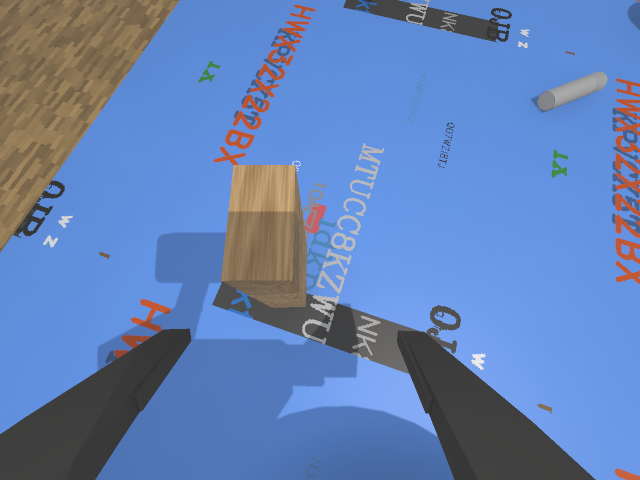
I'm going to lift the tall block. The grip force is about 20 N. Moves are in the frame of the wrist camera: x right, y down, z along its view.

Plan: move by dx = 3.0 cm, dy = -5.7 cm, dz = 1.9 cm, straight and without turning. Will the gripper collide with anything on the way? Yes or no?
Yes

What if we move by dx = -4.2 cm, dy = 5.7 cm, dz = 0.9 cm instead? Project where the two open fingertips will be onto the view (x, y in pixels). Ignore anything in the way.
(101, 463) and (292, 465)

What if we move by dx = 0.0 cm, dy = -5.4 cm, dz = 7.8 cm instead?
(244, 213) and (365, 214)

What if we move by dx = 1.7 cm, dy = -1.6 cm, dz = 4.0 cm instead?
(257, 279) and (408, 280)

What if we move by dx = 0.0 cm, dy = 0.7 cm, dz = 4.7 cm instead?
(229, 318) and (374, 319)

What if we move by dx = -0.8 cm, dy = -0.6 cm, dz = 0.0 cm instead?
(169, 317) and (375, 319)

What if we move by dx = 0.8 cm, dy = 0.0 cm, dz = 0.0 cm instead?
(211, 334) and (417, 336)
